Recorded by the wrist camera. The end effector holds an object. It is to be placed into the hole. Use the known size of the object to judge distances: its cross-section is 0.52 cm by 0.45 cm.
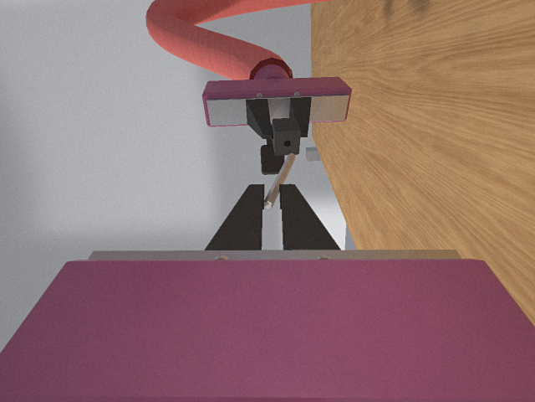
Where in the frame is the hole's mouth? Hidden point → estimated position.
(287, 143)
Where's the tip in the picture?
(292, 156)
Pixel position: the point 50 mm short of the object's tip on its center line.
(268, 203)
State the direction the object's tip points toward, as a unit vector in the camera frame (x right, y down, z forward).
[0.31, -0.60, 0.74]
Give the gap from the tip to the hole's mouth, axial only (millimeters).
24.0 mm
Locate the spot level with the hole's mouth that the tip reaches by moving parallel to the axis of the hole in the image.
(287, 139)
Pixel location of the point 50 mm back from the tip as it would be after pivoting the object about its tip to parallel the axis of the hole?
(306, 207)
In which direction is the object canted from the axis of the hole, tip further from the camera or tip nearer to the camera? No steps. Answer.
further
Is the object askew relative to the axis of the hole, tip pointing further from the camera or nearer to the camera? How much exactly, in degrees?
further, 7°
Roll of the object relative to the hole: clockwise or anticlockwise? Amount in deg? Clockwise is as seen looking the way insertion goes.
Can't tell exactly from this view: probably between 14° clockwise and 23° anticlockwise. A closer look or another angle would help.
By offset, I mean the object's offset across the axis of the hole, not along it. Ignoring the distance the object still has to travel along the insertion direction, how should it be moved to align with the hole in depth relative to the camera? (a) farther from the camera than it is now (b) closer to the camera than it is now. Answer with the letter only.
a
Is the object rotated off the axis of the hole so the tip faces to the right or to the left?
right
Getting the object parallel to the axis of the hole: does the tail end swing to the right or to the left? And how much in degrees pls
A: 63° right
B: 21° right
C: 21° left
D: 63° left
B
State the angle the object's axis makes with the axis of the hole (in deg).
22°
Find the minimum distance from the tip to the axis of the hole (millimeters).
3.3 mm
